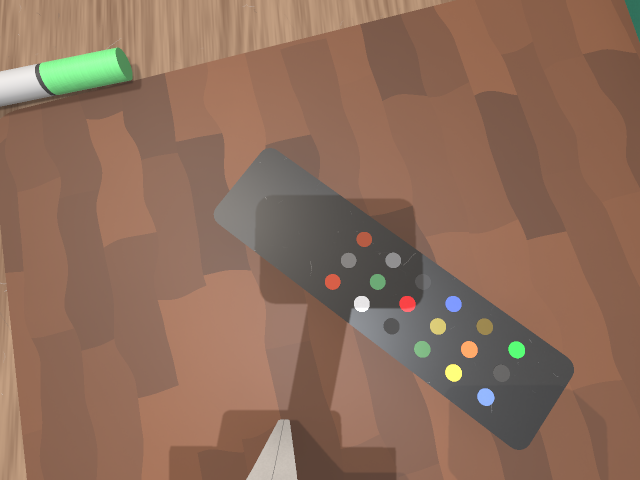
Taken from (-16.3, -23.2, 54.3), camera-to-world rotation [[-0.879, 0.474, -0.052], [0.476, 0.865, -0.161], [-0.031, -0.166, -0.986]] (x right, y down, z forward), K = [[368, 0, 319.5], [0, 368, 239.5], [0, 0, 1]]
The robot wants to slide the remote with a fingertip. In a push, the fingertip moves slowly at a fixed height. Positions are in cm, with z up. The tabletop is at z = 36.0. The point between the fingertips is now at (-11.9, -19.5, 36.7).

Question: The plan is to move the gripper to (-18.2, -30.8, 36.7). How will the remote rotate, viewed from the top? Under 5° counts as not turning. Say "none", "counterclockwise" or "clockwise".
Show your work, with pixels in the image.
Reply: The push goes from (284, 422) to (291, 150).
In the image, it goes mostly up.
The center of mass is at (382, 288).
The push's line passes left of the center of mass.
Pushing up, left of the center of mass, turns it clockwise.
Answer: clockwise

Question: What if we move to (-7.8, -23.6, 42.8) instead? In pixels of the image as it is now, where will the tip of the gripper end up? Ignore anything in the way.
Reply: (74, 427)

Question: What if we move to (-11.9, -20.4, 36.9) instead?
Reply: (275, 406)
